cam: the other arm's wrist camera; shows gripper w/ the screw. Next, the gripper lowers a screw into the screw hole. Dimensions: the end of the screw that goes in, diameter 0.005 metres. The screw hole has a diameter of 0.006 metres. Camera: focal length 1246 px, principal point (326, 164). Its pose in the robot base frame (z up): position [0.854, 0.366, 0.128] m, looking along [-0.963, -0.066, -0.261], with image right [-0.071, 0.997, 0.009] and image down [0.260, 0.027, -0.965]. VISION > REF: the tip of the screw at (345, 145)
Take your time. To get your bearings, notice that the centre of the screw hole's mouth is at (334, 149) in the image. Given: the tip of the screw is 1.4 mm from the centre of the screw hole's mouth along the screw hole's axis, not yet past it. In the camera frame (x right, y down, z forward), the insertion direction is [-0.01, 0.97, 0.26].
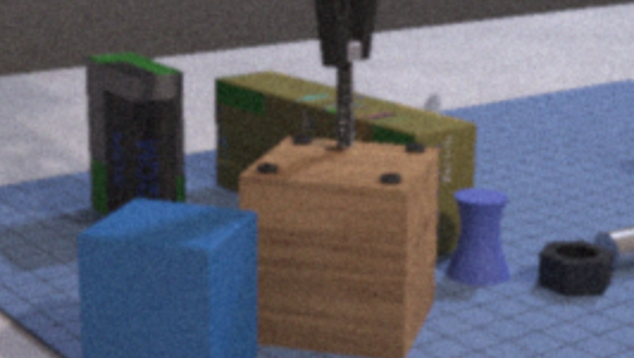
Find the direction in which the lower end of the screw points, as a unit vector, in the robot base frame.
[-0.01, 0.02, -1.00]
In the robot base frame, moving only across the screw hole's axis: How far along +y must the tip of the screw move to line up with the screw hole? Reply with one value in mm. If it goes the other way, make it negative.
-3
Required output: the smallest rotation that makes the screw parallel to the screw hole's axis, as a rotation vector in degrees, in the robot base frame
[-1, -1, 0]
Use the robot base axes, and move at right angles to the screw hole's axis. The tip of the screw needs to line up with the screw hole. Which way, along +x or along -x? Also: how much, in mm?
Hard to tell from this view: probably between 7 mm -x and 4 mm +x. I'd look again from closer, or from another side.
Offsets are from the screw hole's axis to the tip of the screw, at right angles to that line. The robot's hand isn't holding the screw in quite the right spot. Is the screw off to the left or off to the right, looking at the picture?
It's off to the right.
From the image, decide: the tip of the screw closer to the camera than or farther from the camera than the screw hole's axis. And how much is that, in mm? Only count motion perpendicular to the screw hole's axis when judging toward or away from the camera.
Can't tell exactly from this view: probably between 9 mm closer and 3 mm farther. I'd look again from closer, or from another side.
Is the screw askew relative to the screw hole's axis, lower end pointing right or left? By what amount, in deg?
1.0° right
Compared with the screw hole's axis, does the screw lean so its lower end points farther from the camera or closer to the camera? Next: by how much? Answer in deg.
Hard to tell from this view: probably between 12.0° closer and 17.0° farther. A closer look or another angle would help.
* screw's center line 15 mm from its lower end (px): (344, 90)
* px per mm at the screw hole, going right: 3.7
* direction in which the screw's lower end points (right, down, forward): [0.01, 0.96, 0.27]
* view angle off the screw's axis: 75.3°
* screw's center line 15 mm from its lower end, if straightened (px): (345, 90)
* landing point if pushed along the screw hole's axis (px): (345, 150)
